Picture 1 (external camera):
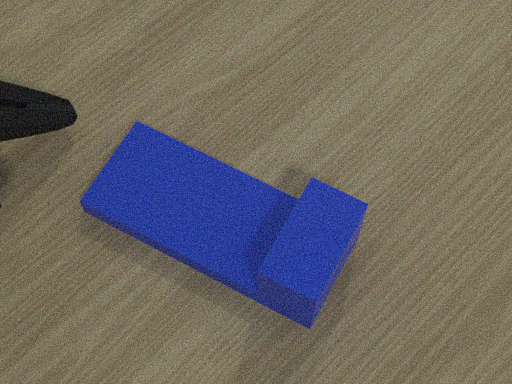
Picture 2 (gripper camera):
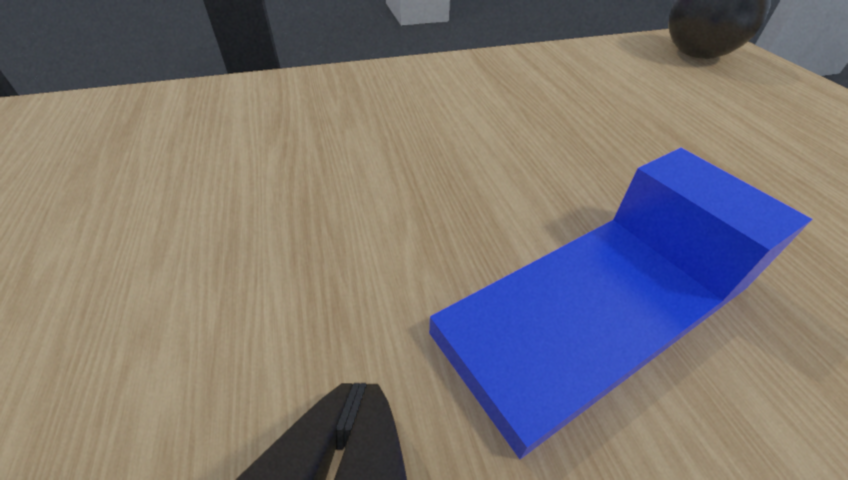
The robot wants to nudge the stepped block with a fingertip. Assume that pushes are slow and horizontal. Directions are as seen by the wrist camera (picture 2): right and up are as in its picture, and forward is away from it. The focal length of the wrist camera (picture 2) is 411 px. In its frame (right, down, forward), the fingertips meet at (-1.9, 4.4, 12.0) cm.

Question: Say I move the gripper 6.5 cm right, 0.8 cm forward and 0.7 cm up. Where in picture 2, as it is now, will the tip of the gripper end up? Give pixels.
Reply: (571, 357)

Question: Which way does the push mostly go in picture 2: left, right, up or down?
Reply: right

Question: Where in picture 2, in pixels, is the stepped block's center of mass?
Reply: (636, 271)

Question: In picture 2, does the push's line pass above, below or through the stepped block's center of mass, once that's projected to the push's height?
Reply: Below it

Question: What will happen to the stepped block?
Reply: It slides, and turns counterclockwise by about 10° (seen from above).

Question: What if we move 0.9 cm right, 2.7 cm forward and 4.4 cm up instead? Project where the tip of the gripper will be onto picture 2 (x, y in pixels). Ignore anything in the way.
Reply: (398, 240)

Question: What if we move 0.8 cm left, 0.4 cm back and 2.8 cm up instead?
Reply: (330, 297)
